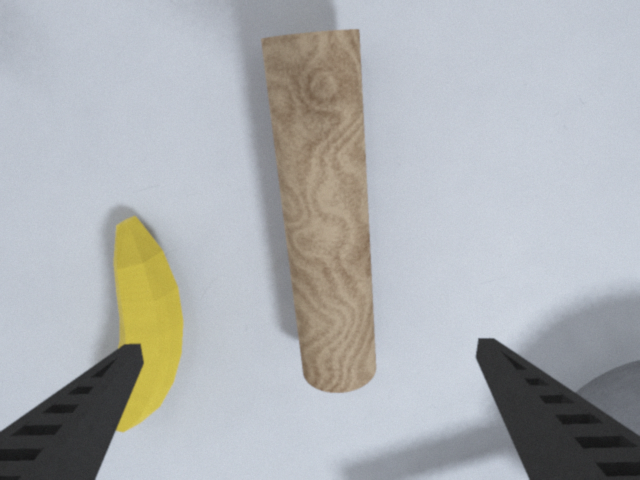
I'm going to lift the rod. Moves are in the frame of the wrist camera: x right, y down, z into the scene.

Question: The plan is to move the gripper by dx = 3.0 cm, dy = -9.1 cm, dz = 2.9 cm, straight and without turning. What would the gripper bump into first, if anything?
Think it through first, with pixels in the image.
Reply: Path of the gripper's tip: (310, 350) to (405, 52)
Height above the table: 11.2 cm to 5.1 cm
Nothing is in the way.
Answer: Nothing
